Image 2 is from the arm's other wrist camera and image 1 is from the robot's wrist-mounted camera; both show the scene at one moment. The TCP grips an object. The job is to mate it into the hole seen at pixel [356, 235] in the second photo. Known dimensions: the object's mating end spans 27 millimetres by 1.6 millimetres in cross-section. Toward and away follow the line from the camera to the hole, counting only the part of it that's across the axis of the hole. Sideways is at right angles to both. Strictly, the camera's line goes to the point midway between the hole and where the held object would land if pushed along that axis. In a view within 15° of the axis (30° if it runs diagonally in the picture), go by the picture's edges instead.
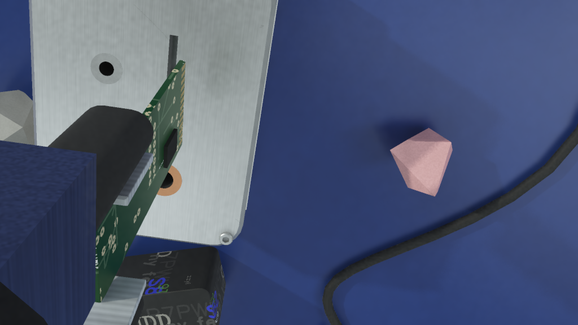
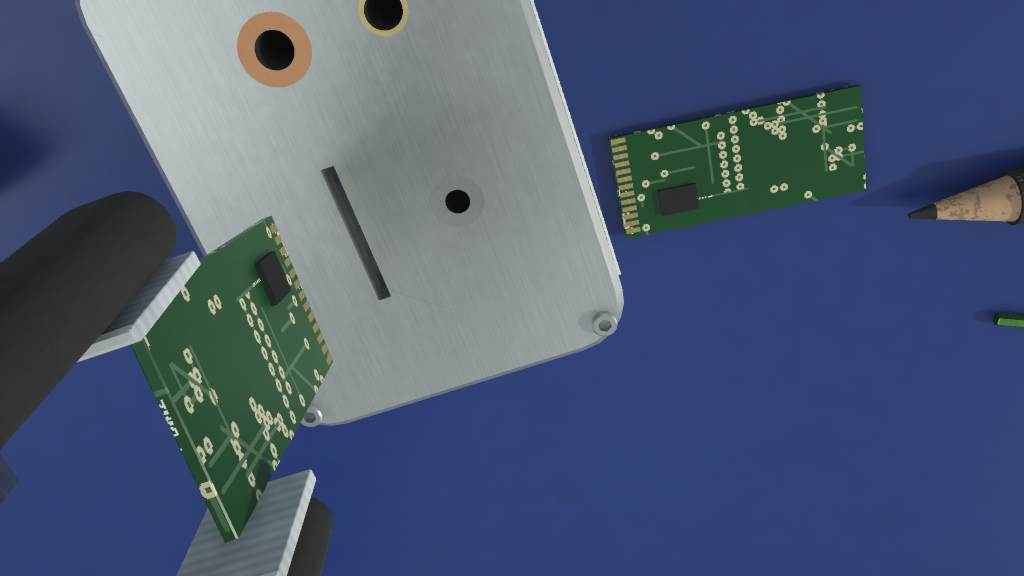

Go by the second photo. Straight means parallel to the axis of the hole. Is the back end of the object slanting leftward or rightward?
It slants leftward.

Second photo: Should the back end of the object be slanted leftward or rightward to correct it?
It should be slanted rightward.

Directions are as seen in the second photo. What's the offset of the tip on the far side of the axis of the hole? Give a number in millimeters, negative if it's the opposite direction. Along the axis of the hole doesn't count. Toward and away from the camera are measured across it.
4.8

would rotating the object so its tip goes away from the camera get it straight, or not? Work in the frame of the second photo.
no

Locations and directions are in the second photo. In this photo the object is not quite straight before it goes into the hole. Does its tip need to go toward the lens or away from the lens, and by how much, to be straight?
Toward the lens, 10.1°

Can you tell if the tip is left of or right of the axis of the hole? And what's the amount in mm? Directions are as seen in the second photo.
left, 5.5 mm

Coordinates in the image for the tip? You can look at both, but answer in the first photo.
(181, 104)

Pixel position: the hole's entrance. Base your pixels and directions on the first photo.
(170, 78)

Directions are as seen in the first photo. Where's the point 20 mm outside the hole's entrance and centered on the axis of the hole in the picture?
(156, 97)

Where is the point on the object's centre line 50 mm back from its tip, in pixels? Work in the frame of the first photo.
(115, 215)

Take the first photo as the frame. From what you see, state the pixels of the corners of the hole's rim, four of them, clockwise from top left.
(169, 34), (178, 36), (171, 120), (163, 119)

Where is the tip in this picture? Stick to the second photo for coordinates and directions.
(298, 291)

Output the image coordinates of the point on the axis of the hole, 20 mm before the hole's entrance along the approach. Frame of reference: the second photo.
(340, 277)

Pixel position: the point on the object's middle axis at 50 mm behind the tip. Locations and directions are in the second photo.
(211, 391)

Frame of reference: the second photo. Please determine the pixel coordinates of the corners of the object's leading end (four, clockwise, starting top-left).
(262, 218), (271, 215), (333, 361), (324, 364)

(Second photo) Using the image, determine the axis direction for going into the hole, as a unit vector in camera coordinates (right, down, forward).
[-0.02, -0.41, 0.91]

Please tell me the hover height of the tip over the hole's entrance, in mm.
21.2 mm

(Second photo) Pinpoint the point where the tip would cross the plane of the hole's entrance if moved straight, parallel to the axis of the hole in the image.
(320, 245)

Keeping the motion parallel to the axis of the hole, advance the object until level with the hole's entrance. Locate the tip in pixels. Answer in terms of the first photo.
(193, 83)
